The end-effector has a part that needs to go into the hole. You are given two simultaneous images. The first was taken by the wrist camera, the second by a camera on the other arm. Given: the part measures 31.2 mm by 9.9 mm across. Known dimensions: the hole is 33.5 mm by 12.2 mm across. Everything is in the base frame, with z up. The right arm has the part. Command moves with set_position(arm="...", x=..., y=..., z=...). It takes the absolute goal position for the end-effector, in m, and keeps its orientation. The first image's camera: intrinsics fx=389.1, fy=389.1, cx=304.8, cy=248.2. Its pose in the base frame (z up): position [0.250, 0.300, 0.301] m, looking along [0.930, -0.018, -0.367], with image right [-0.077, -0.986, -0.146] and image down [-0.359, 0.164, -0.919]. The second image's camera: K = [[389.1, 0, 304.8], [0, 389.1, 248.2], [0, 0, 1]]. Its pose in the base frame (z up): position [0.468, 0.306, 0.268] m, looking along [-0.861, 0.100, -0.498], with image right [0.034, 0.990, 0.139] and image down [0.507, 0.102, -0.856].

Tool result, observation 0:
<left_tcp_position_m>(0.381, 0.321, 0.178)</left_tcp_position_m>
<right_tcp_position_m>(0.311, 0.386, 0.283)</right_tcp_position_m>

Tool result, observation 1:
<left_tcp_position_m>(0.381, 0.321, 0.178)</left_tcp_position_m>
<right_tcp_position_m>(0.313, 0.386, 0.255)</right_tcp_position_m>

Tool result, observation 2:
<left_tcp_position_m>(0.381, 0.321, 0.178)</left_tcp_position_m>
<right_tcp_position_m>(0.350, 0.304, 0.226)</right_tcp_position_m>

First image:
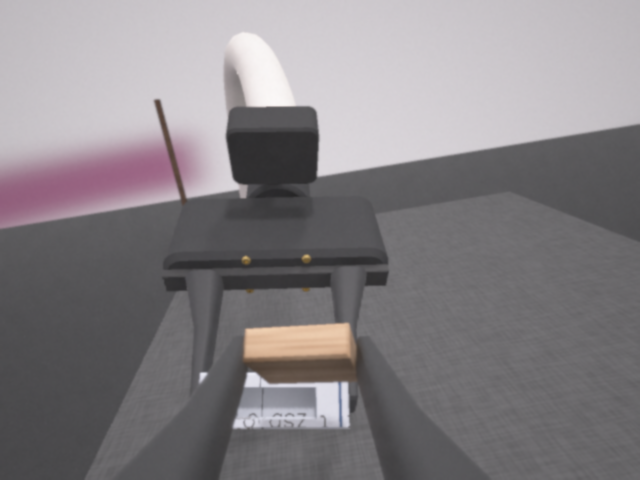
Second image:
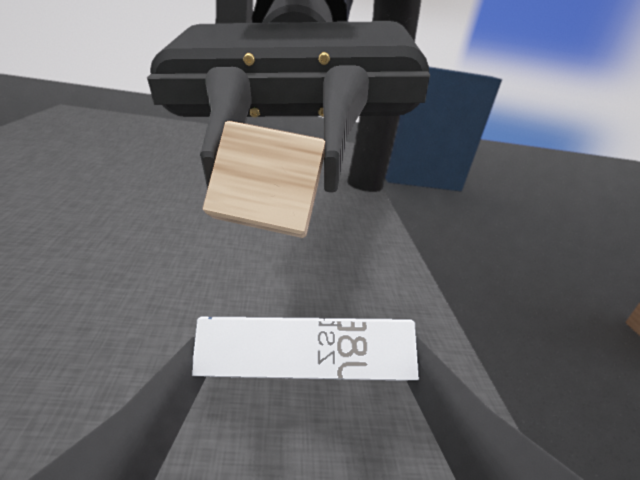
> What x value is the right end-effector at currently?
0.350 m
